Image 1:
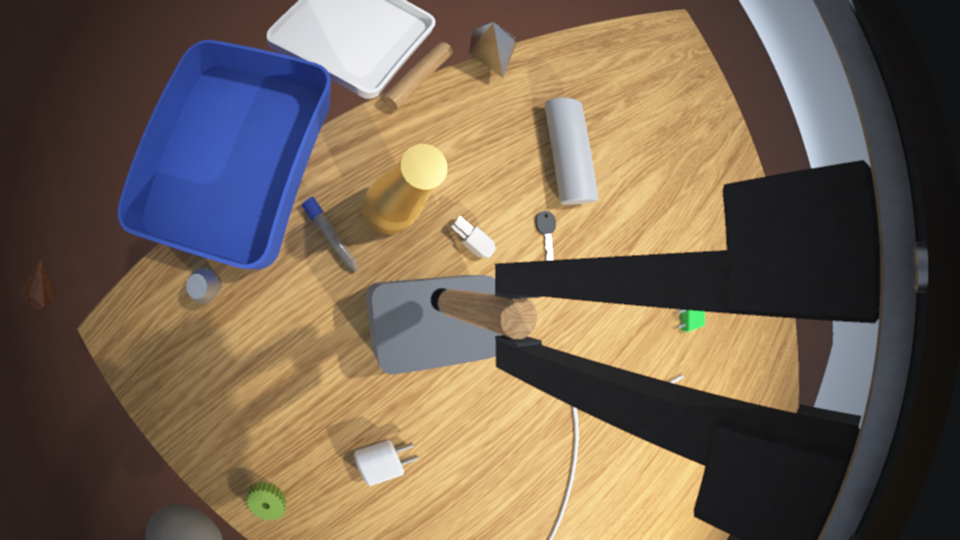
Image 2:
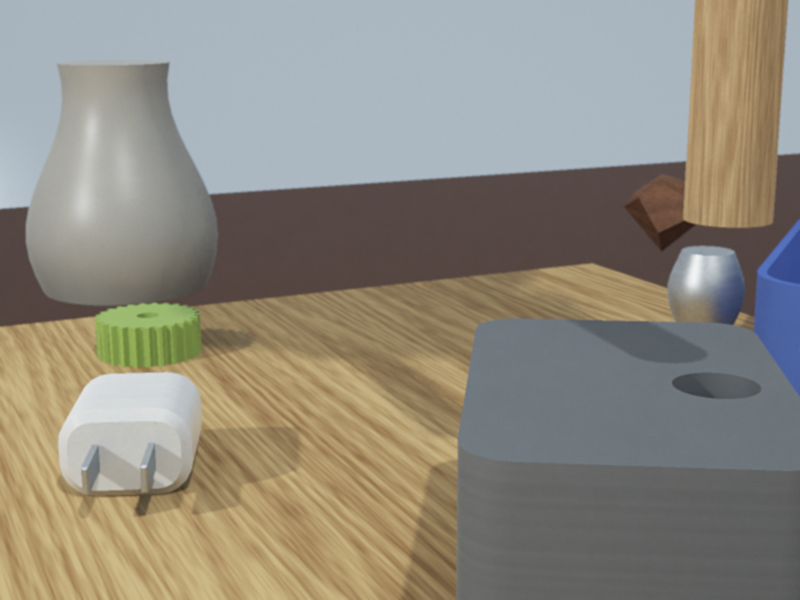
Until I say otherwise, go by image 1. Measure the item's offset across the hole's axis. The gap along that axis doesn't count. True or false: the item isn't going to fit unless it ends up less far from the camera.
False
